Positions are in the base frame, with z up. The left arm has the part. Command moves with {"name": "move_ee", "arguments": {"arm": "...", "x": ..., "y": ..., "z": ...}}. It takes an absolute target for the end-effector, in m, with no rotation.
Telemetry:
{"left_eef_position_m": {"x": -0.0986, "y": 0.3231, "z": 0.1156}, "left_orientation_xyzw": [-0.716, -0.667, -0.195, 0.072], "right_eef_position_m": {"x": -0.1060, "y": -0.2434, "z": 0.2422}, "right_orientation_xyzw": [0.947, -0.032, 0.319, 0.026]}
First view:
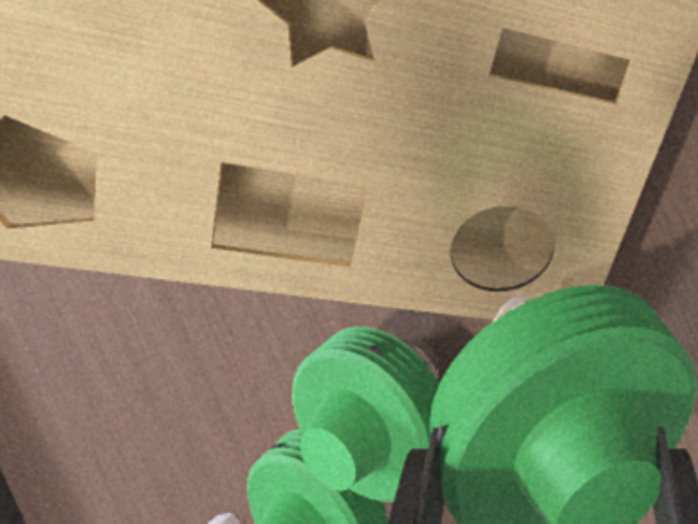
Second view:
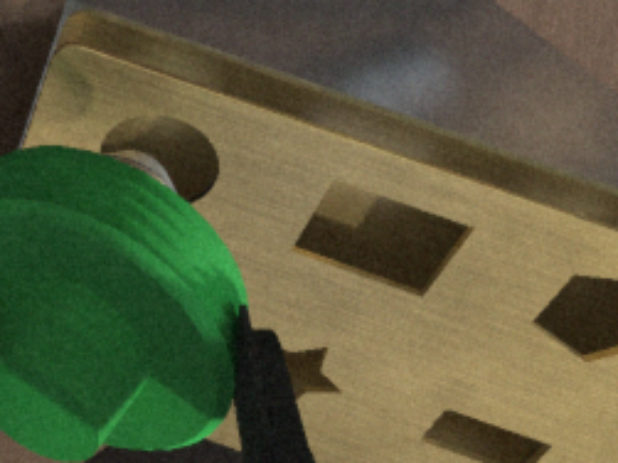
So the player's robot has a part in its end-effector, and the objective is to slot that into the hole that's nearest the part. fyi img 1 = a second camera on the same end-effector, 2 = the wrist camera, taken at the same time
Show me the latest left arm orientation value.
[-0.716, -0.667, -0.195, 0.072]
